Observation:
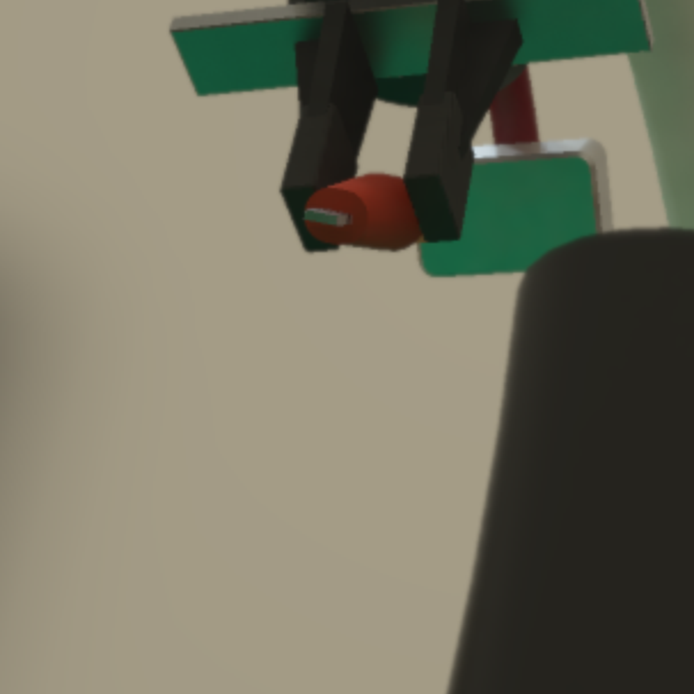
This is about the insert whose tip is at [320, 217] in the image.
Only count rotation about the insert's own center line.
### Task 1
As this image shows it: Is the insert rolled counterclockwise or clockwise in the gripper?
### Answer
clockwise
